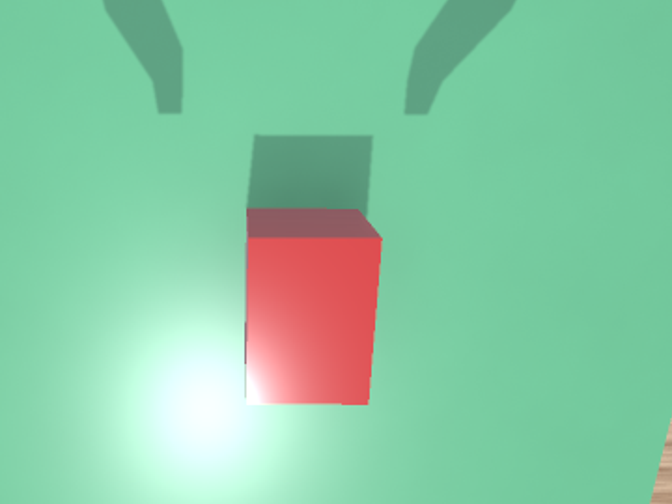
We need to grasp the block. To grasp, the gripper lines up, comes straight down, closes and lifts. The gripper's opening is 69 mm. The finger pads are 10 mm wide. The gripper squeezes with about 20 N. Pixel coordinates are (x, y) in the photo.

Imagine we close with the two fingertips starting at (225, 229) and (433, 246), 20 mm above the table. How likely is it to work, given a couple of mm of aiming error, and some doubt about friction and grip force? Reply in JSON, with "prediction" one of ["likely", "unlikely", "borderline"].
{"prediction": "likely"}
